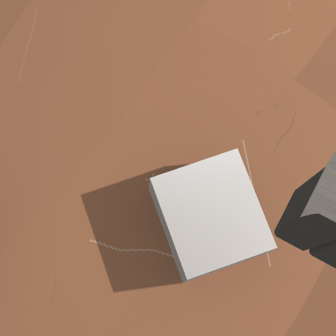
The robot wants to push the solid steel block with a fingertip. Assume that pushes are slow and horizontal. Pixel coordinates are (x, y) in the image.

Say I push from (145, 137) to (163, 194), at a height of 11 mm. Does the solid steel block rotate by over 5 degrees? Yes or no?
Yes

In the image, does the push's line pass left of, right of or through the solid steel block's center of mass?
Left of it
